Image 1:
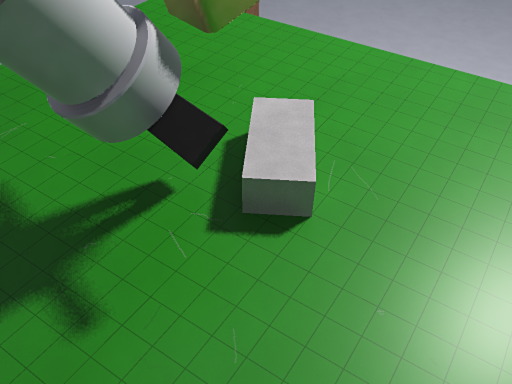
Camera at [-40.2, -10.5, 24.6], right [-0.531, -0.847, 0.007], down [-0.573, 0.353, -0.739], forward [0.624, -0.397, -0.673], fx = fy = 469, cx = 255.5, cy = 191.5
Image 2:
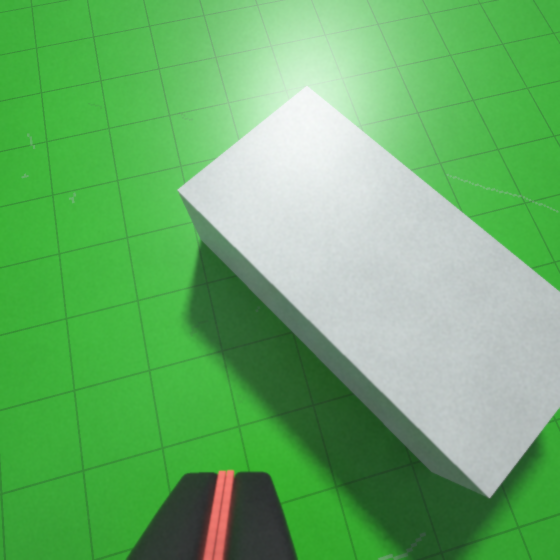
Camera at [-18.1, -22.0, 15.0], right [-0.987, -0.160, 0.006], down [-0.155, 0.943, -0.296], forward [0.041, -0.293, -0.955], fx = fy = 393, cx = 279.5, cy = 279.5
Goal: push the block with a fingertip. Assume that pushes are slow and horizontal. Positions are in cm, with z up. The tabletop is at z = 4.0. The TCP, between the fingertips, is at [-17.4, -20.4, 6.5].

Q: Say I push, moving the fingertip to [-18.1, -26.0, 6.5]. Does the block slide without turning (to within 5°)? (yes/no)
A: no

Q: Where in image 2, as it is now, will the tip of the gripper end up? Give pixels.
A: [304, 226]

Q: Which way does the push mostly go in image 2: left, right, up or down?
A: up

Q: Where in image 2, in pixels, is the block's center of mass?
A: [369, 278]

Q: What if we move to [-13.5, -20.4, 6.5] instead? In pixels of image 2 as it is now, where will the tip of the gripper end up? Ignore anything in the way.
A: [38, 446]

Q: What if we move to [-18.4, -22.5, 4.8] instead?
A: [292, 384]

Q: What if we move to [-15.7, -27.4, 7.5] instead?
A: [209, 134]

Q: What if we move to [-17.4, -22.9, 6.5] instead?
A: [250, 355]

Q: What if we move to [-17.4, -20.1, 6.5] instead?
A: [223, 498]
